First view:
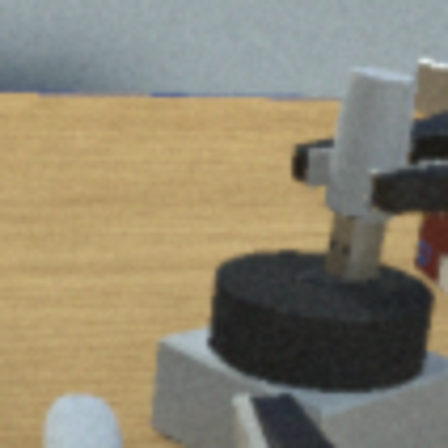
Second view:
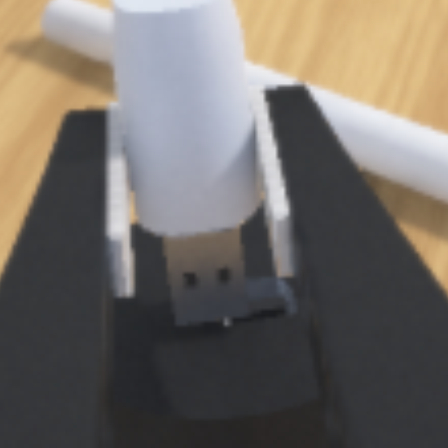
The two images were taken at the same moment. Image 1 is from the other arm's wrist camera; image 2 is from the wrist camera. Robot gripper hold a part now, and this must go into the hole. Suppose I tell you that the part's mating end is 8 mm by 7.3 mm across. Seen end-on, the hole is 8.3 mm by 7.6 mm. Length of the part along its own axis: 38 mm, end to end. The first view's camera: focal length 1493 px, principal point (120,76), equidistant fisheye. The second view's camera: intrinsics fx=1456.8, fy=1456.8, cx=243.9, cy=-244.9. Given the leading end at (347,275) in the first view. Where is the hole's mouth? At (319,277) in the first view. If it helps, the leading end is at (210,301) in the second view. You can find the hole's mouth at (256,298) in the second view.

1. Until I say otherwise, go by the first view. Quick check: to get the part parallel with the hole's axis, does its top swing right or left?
left
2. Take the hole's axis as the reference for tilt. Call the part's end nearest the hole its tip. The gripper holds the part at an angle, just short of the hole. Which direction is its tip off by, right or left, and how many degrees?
Left, 3 degrees
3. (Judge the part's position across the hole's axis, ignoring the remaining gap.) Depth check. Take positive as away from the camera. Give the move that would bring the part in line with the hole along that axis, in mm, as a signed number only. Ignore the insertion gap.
+2.0
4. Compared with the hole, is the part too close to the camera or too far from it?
Too close
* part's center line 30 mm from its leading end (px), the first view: (375,115)
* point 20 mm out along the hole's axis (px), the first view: (331,173)
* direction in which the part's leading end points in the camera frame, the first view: [-0.13, 0.98, 0.17]
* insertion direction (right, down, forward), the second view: [0.08, 0.97, 0.24]
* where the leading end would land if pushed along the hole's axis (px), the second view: (212,315)
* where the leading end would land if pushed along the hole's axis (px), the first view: (346,284)
